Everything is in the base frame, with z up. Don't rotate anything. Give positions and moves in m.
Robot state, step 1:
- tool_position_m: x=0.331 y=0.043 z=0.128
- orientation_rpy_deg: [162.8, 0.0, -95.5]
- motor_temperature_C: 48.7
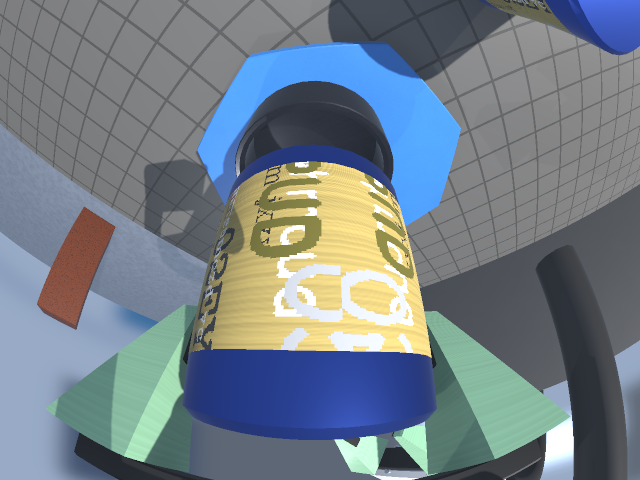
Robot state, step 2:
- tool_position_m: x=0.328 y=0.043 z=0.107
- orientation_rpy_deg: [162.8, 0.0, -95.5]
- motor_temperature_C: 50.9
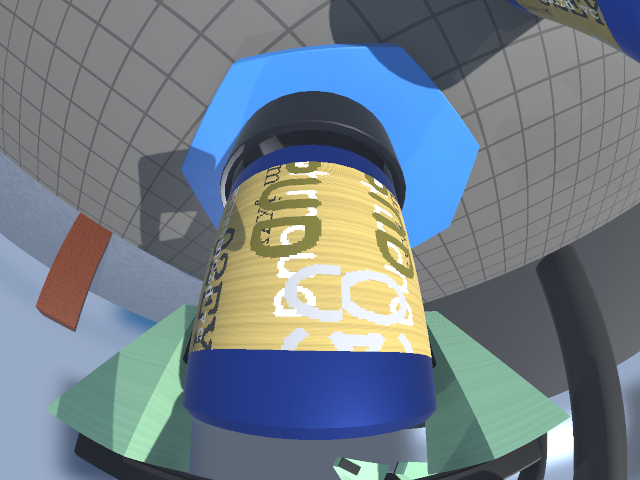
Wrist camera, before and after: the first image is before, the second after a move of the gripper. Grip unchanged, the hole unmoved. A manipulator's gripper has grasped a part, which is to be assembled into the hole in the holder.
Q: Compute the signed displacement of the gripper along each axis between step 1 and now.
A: x=-0.003 y=0.000 z=-0.021
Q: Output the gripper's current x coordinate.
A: 0.328 m
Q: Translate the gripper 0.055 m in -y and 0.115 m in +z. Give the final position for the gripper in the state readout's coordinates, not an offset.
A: x=0.328 y=-0.012 z=0.222
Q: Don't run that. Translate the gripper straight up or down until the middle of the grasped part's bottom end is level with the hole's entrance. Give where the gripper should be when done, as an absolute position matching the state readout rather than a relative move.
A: x=0.328 y=0.043 z=0.102
